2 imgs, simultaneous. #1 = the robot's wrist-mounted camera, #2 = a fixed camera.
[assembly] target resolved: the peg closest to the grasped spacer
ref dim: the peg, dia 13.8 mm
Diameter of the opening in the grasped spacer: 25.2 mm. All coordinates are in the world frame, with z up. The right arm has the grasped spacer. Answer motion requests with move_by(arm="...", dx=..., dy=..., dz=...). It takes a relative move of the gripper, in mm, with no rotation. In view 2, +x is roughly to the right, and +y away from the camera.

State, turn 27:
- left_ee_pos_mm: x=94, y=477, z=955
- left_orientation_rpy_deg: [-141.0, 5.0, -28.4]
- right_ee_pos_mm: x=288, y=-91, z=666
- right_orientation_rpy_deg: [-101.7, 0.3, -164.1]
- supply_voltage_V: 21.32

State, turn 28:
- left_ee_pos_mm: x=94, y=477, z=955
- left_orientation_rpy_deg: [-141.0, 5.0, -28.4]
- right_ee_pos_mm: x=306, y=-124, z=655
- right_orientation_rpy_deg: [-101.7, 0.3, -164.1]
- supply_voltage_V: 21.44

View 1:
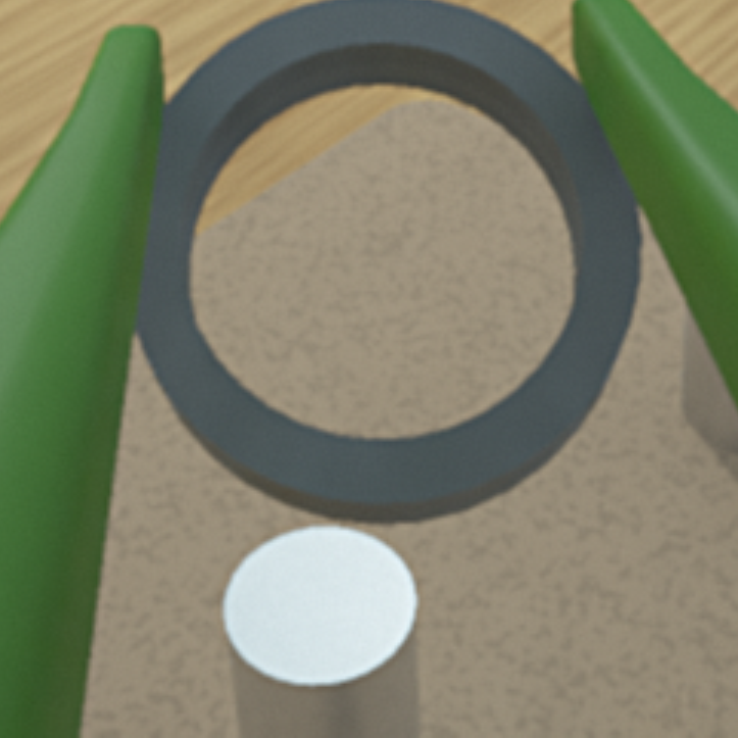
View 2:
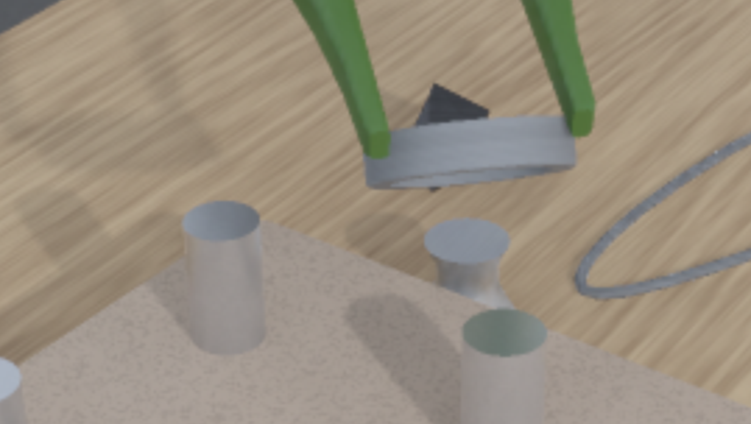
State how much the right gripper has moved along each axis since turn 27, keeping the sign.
x=18, y=-33, z=-11

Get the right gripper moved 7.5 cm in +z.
move_by(arm="right", dx=0, dy=0, dz=75)

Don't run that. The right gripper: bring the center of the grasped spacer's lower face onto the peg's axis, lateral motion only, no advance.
move_by(arm="right", dx=6, dy=2, dz=0)
